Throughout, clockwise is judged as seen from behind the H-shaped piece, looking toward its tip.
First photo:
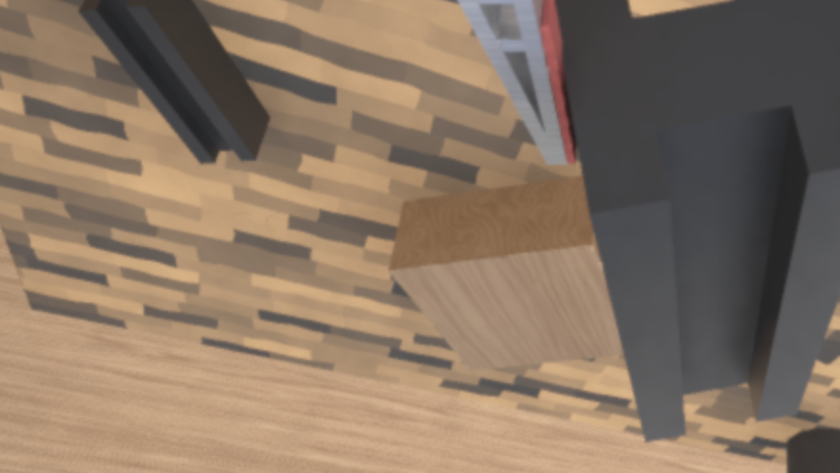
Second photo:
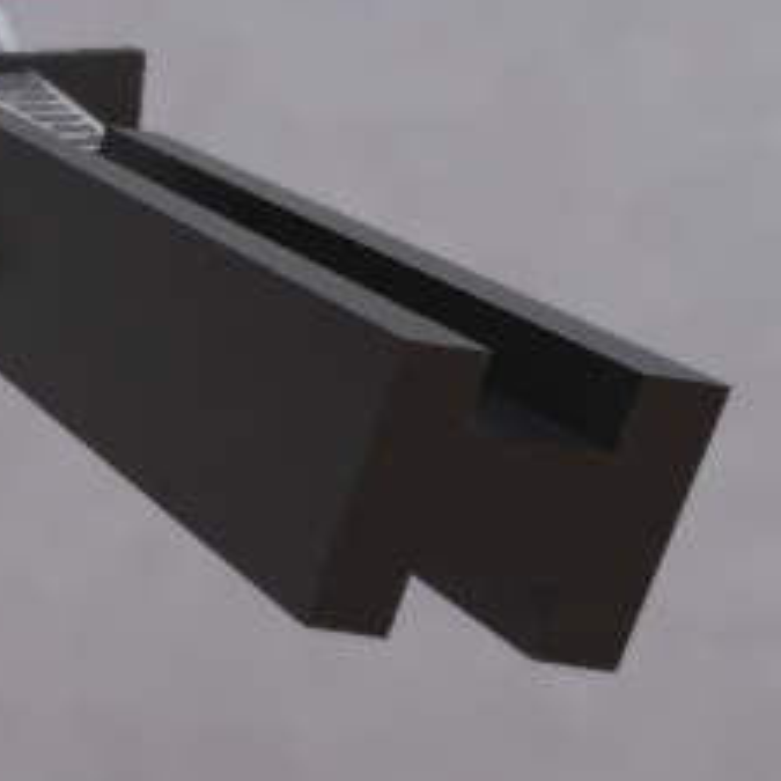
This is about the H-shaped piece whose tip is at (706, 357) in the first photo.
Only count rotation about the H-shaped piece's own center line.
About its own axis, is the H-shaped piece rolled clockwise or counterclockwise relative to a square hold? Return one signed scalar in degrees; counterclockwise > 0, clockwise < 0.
11
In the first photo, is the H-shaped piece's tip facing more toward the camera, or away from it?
Away
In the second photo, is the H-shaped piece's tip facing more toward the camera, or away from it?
Toward
